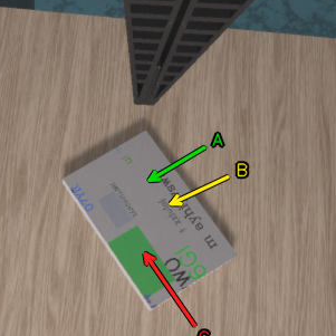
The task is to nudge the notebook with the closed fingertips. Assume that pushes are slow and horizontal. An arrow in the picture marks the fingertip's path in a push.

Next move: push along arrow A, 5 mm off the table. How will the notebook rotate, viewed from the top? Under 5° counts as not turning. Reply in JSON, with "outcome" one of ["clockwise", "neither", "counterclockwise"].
{"outcome": "counterclockwise"}
